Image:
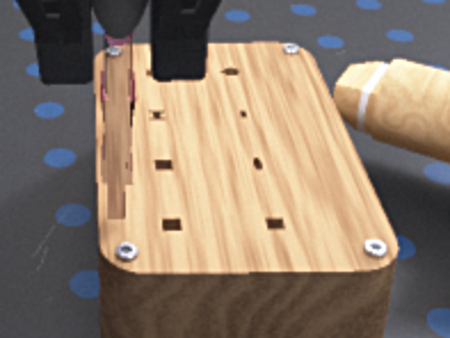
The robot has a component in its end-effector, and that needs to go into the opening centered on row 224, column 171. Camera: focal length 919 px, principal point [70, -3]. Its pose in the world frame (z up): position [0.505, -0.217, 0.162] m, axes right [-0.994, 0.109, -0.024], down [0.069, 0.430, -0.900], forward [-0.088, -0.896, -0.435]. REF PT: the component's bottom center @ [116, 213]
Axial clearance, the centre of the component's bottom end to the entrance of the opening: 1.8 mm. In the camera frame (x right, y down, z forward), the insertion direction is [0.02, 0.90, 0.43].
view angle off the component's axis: 40°
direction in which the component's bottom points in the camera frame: [0.02, 0.80, 0.59]
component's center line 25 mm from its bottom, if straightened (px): [115, 114]
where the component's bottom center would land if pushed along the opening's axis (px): [116, 219]

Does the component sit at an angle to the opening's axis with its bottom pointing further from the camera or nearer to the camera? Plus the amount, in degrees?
further, 11°

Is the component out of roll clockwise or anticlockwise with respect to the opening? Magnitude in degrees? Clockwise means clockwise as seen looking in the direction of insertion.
Can't tell exactly from this view: probably between 21° clockwise and 26° anticlockwise. A closer look or another angle would help.

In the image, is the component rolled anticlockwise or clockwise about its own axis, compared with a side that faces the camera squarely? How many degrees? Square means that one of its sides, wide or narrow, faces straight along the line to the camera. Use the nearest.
Can't tell exactly from this view: probably between 23° clockwise and 24° anticlockwise. I'd look again from closer, or from another side.

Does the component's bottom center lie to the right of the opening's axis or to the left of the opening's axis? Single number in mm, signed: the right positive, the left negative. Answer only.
-12

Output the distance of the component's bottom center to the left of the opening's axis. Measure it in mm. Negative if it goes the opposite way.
+12

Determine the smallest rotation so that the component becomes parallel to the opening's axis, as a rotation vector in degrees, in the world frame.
[11, -1, 0]

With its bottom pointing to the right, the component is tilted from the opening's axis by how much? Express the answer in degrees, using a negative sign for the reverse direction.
-1

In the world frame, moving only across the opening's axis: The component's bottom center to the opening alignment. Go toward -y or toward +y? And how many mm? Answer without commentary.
+y, 3 mm

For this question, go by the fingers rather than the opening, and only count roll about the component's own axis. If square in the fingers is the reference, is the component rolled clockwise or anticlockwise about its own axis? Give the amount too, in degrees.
Hard to tell from this view: probably between 9° clockwise and 38° anticlockwise. I'd look again from closer, or from another side.

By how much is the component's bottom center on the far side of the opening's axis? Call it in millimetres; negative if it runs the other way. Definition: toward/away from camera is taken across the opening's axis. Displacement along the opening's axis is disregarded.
+1

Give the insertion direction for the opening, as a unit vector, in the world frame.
[0.00, 0.00, -1.00]

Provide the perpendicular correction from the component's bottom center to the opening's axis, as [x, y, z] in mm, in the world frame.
[-11.5, 3.2, 0.0]
